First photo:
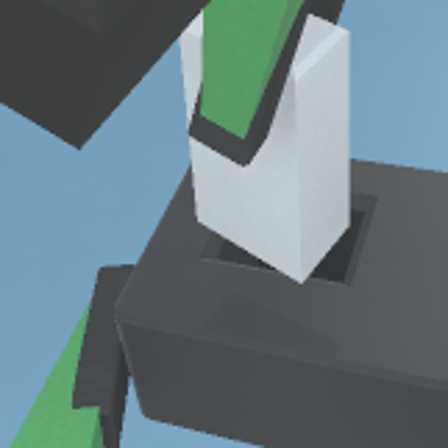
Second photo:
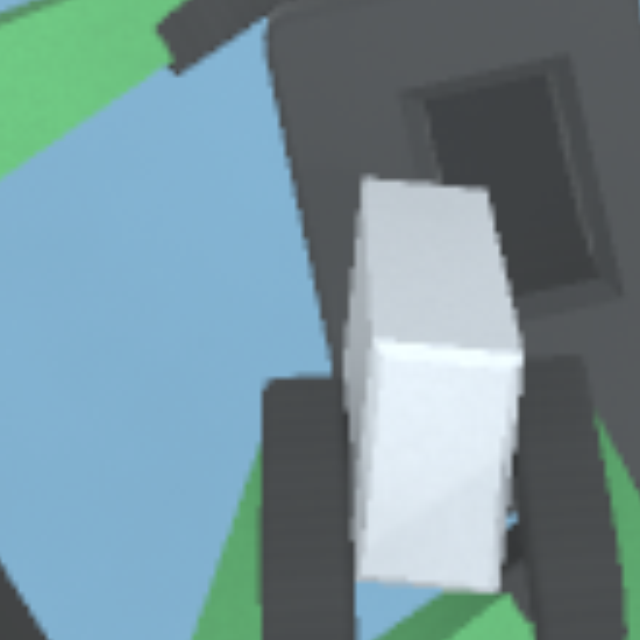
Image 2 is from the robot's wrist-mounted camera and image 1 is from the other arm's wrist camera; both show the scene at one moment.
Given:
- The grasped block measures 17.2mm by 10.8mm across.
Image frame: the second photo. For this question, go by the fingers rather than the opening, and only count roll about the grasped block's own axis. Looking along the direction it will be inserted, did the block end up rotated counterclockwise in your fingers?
No
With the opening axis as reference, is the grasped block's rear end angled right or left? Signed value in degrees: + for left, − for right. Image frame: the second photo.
0
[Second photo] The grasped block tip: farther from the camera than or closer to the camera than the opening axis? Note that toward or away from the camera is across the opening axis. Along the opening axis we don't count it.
farther
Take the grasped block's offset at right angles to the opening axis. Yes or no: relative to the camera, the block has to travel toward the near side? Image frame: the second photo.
Yes
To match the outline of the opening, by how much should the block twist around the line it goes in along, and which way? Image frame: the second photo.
Anticlockwise, 18°.
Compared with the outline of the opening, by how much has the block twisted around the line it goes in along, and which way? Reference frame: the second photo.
Clockwise, 18°.
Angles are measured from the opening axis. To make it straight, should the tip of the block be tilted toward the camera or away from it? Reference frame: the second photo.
The tip should be tilted 5° away from the camera.
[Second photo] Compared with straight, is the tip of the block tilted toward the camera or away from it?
The tip is tilted 5° toward the camera.
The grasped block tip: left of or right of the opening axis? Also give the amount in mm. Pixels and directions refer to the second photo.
9.8 mm left
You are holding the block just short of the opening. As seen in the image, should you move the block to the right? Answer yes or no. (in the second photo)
Yes
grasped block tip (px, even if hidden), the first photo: (273, 227)
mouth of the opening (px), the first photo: (290, 226)
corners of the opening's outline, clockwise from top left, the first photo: (244, 184), (364, 203), (342, 274), (214, 251)
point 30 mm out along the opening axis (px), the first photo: (265, 65)
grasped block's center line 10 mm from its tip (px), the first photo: (270, 172)
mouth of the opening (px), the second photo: (510, 194)
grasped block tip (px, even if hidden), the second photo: (414, 278)
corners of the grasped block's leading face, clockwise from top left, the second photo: (371, 184), (475, 195), (456, 371), (352, 361)
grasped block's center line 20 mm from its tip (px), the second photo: (425, 382)
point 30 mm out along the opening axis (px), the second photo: (538, 301)
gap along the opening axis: 11.0 mm
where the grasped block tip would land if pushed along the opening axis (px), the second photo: (411, 240)
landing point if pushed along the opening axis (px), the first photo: (282, 285)
